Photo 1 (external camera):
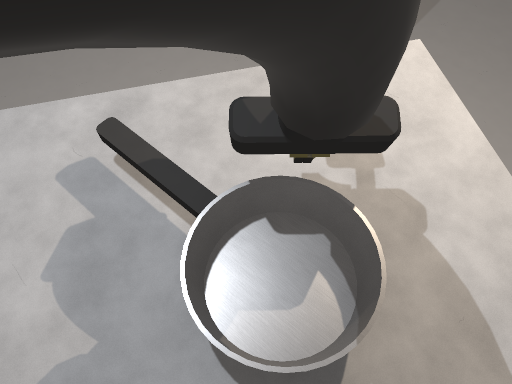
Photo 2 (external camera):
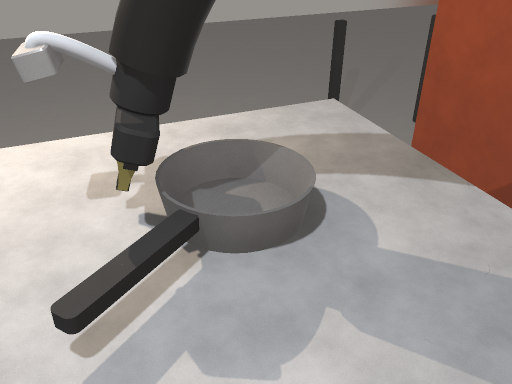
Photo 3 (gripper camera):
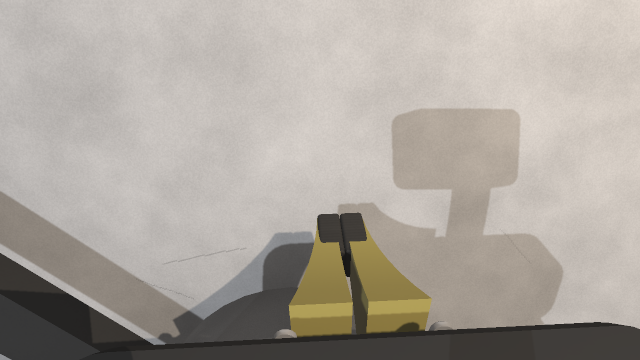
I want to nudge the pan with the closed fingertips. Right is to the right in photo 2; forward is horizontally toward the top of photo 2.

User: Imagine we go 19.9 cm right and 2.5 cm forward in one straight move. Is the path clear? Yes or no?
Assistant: No
